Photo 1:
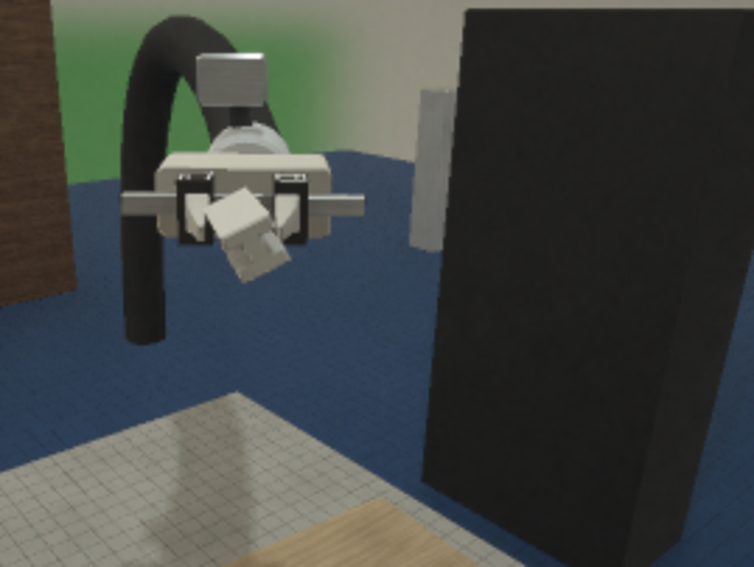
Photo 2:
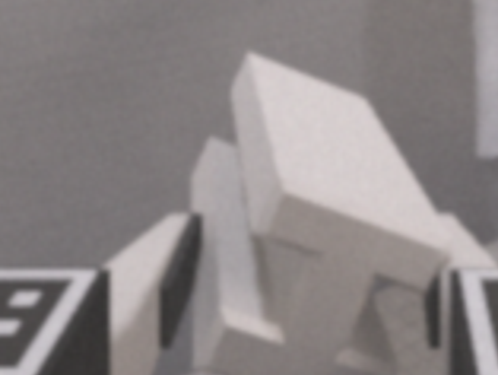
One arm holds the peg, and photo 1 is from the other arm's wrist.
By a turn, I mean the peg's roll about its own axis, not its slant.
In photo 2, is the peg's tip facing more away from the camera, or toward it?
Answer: away
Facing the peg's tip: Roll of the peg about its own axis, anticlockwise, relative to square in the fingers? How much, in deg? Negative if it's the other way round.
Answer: +25
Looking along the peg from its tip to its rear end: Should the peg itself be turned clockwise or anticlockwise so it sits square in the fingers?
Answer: clockwise
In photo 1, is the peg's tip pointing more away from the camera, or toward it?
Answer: toward
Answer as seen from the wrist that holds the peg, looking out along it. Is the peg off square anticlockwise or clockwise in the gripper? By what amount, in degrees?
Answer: 25° clockwise
